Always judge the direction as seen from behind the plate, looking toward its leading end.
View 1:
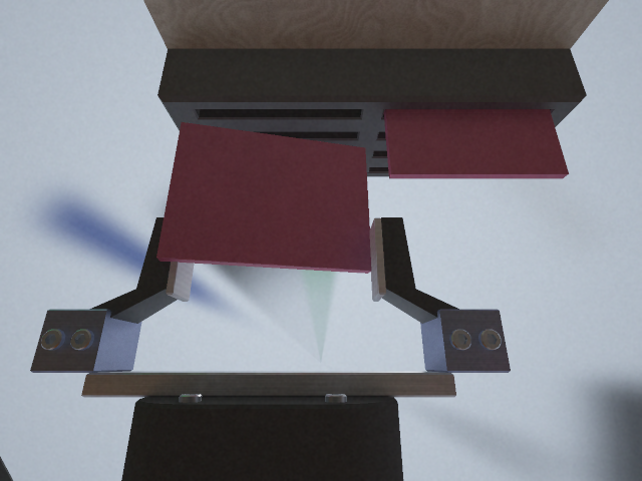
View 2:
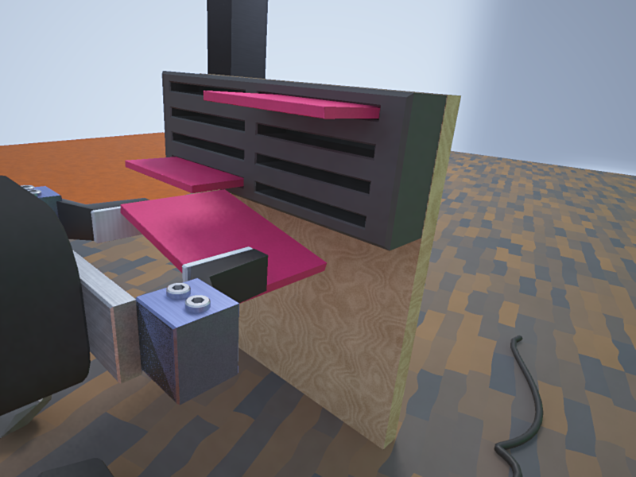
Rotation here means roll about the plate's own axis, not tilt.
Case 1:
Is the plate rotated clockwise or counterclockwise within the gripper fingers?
Clockwise
